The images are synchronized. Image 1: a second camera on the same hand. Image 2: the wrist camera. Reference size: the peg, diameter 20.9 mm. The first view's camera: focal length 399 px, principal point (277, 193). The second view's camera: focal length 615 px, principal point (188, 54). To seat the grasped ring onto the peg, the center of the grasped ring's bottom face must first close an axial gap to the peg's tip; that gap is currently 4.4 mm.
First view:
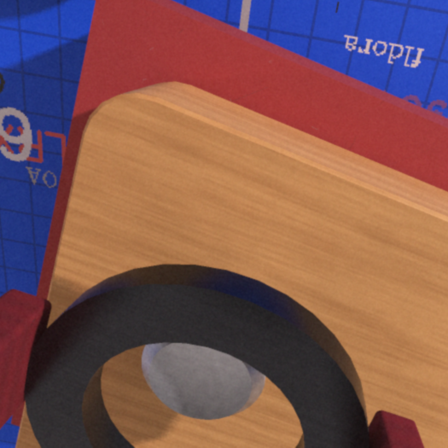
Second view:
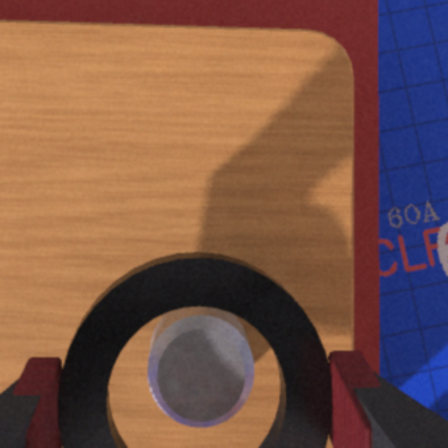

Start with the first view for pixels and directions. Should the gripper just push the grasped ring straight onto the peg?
Not yet. Tilt the grasped ring's back end 2 degrees right, pivoting on its leading end. Then slide it straight on.

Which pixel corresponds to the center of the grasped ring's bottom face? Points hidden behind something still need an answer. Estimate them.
(201, 405)

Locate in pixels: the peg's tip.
(199, 381)

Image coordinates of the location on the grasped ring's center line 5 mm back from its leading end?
(190, 435)

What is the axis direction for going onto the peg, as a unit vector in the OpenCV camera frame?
[0.08, -0.36, 0.93]

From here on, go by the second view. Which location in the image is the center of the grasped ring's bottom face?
(195, 387)

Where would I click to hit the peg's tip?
(201, 375)

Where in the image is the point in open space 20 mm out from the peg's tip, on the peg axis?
(205, 426)

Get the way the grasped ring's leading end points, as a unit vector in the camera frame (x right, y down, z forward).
[-0.06, 0.10, 0.99]

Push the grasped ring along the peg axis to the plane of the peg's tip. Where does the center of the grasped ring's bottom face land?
(194, 377)

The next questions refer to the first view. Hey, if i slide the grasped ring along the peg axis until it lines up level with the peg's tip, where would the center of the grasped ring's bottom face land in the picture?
(208, 382)
